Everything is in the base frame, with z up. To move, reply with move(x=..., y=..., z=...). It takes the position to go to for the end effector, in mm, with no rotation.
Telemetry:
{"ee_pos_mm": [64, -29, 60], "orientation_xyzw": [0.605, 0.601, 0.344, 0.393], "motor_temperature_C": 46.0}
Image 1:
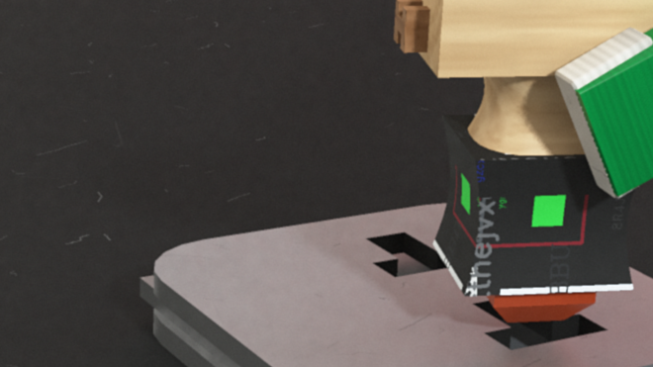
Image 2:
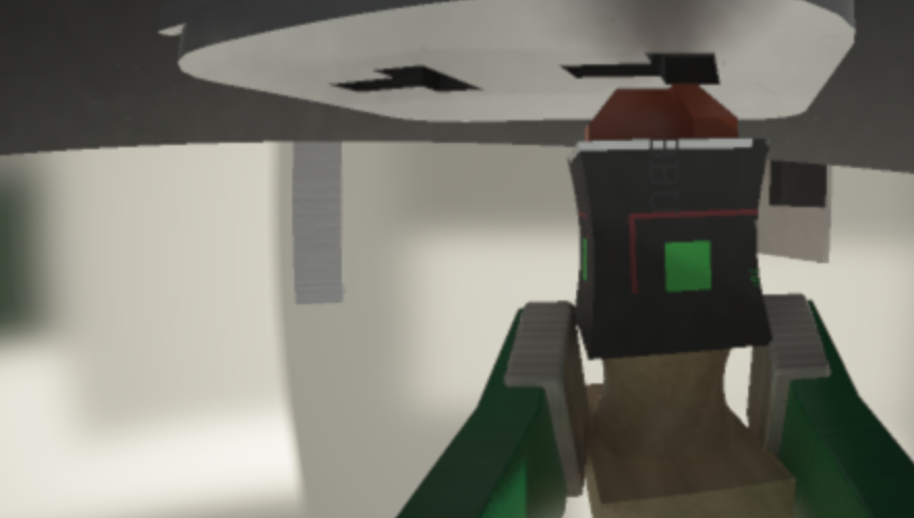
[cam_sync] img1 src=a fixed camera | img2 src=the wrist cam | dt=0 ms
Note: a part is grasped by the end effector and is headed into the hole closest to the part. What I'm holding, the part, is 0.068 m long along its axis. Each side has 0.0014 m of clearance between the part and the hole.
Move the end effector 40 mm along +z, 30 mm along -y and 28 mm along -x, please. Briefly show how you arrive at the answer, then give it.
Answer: Now at [64, -29, 60]
Move by [-28, -30, 40]
x: 64 - 28 = 36
y: -29 - 30 = -59
z: 60 + 40 = 100
Answer: move(x=36, y=-59, z=100)
